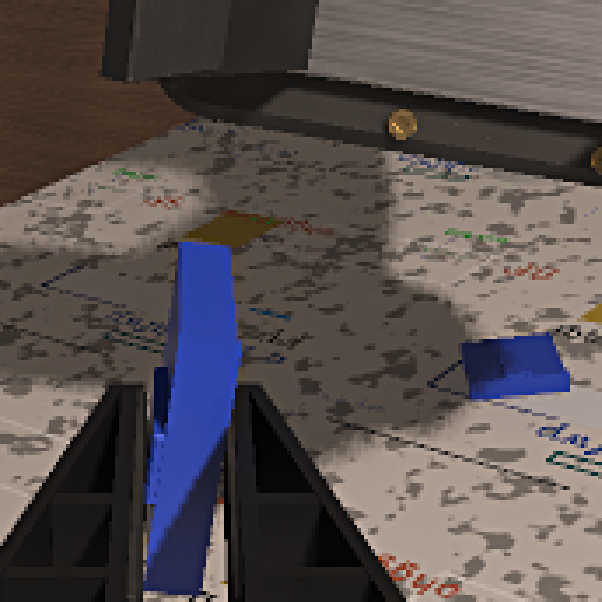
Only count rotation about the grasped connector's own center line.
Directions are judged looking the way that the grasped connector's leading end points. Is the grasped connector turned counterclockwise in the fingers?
no
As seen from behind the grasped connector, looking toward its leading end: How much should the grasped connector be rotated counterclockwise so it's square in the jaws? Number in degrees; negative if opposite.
+8
